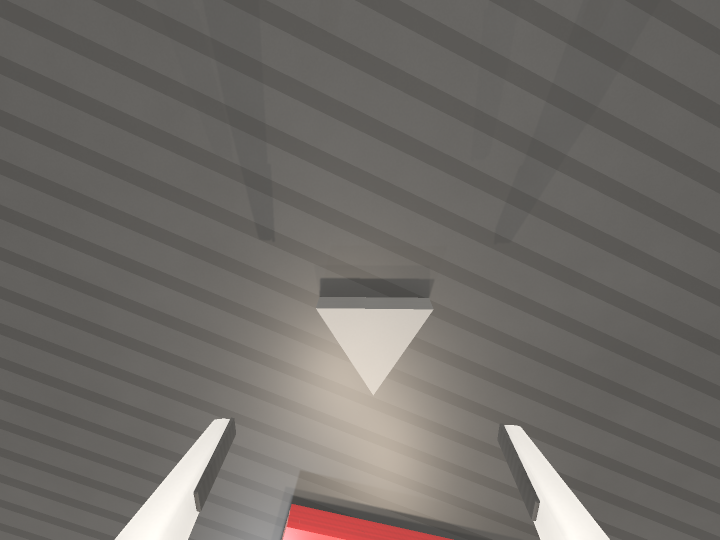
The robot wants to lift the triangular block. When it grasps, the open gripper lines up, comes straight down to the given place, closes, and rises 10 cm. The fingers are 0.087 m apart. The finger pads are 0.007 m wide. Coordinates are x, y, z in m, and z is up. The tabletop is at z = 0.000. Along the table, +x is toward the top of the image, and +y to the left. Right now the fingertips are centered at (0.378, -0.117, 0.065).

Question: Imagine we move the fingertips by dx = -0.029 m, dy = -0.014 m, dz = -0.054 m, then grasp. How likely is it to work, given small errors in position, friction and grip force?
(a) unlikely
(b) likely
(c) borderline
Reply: a
